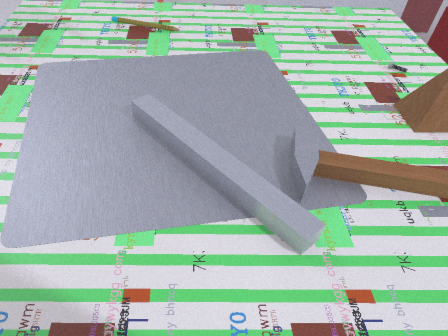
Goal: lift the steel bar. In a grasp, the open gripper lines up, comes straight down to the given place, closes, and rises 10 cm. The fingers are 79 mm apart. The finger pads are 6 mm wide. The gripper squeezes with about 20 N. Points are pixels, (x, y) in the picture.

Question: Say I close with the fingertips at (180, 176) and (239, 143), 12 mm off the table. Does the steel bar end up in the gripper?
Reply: Yes.
